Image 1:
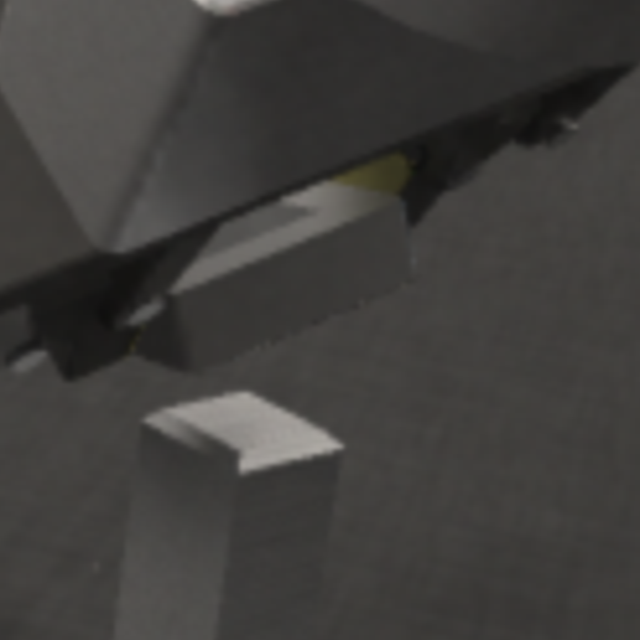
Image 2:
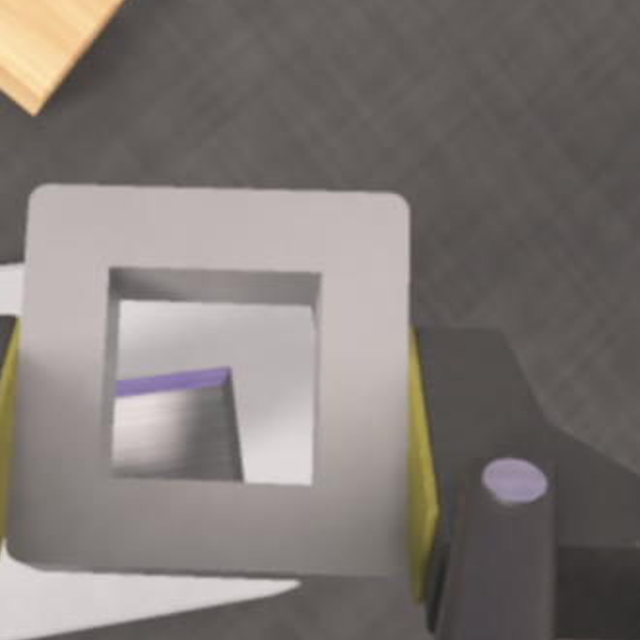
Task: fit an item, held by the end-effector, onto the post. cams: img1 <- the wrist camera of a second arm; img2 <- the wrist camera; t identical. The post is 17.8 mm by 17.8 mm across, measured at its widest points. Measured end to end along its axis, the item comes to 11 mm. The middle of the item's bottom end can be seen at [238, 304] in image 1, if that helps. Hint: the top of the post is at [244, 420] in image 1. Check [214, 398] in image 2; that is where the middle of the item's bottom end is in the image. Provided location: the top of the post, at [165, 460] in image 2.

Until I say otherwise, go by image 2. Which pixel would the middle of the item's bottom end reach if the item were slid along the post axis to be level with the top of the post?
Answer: [180, 397]

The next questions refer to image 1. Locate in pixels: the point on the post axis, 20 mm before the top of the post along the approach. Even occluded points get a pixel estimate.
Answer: [266, 269]

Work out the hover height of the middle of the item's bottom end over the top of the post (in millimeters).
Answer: 12.9 mm

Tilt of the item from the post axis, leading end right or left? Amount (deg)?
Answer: right, 20.9°

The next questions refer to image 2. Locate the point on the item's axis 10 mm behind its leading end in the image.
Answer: [211, 374]

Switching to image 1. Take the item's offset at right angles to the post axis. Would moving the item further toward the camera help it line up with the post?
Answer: Yes

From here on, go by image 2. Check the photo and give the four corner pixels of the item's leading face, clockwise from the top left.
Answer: [48, 224], [394, 234], [391, 585], [24, 571]

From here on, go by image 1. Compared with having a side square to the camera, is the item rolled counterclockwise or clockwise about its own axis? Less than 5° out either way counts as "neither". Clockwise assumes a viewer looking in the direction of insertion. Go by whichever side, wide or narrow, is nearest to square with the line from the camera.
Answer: counterclockwise

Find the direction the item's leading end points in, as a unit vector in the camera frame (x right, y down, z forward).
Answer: [0.24, 0.93, 0.27]

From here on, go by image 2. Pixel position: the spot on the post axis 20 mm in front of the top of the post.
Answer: [217, 472]

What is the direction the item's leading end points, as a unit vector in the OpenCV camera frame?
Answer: [0.03, 0.20, 0.98]

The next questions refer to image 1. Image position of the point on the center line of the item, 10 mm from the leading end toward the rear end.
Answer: [219, 230]

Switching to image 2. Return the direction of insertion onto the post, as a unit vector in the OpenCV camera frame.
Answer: [-0.26, -0.01, 0.97]

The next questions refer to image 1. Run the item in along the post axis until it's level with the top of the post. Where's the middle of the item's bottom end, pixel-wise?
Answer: [224, 399]

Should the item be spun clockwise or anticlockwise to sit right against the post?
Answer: anticlockwise
